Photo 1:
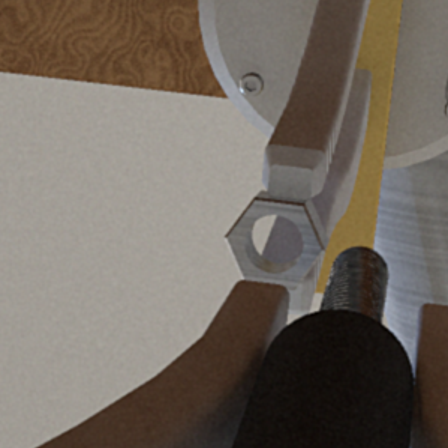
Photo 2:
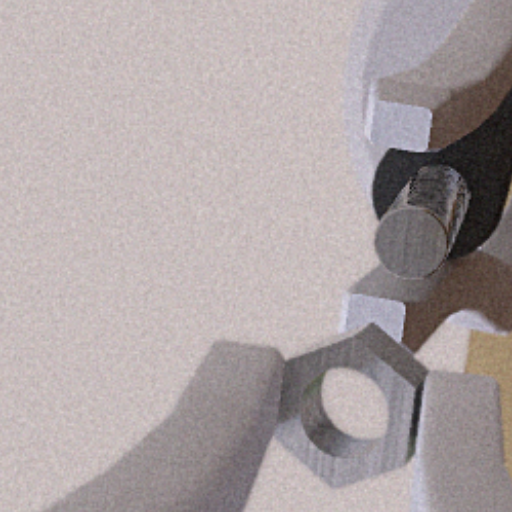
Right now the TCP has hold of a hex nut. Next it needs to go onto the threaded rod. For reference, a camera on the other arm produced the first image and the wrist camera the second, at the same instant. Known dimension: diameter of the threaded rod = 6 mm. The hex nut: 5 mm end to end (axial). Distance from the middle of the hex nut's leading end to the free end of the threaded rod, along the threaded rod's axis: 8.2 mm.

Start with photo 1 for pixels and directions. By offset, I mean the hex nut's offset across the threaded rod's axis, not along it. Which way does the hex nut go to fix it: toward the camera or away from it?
Toward the camera, 3.1 mm.

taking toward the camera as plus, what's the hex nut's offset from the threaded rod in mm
-3.1 mm

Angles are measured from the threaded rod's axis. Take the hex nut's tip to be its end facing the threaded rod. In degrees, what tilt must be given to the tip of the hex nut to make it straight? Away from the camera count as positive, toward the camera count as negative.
+8.2°

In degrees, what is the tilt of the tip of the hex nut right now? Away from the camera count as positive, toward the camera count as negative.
-8.2°
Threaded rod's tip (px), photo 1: (359, 272)
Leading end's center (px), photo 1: (274, 244)
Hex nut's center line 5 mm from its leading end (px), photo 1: (280, 235)
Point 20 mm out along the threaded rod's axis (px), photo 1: (372, 210)
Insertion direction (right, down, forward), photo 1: [-0.03, 0.22, -0.98]
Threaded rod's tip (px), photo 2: (411, 243)
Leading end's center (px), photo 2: (363, 395)
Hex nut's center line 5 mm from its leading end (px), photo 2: (343, 413)
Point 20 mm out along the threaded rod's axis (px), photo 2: (378, 302)
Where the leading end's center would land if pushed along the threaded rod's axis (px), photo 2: (378, 365)
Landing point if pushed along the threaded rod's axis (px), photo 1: (262, 272)

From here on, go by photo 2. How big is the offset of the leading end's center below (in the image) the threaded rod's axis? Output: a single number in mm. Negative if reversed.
9.6

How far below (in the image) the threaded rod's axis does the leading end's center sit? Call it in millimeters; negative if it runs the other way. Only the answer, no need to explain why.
9.6

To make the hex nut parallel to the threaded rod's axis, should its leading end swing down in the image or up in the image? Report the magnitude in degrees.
Up, 1.6°
